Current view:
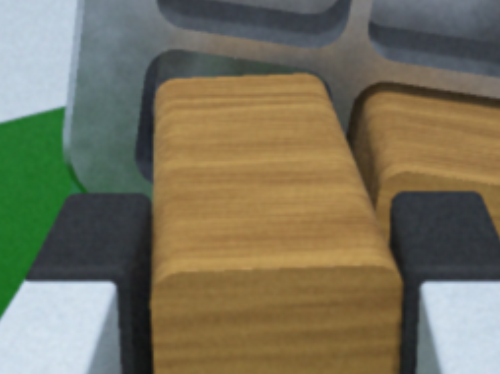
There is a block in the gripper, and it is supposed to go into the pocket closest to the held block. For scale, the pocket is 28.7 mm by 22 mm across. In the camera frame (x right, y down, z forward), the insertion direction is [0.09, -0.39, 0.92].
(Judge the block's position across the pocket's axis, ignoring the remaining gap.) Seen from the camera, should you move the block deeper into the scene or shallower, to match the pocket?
Deeper

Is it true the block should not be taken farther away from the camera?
No

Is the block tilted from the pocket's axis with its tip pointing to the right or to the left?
left

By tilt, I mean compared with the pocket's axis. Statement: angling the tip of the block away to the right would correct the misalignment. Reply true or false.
true

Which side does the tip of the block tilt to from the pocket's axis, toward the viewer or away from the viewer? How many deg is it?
2° toward

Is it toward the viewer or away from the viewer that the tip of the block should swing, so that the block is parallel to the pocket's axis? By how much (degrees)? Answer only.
2° away

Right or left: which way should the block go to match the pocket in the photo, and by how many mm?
Left, 2 mm

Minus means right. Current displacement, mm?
-2 mm

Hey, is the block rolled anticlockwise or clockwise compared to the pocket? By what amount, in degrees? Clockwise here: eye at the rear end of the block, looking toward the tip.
10° anticlockwise

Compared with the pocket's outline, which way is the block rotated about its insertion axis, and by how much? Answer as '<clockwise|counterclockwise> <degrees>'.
counterclockwise 10

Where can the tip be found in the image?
(241, 136)

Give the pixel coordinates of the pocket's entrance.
(231, 129)

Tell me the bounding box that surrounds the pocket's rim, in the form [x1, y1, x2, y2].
[130, 44, 337, 210]

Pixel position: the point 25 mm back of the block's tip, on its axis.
(251, 197)

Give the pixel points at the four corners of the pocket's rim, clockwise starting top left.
(148, 44), (337, 73), (311, 210), (130, 182)

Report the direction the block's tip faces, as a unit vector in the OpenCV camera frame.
[0.00, -0.44, 0.90]

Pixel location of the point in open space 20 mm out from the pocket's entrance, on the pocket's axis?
(225, 167)

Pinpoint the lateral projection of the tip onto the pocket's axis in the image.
(229, 141)

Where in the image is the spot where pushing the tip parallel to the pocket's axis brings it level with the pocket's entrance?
(242, 124)

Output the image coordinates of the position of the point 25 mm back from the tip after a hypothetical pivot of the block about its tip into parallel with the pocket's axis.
(233, 188)
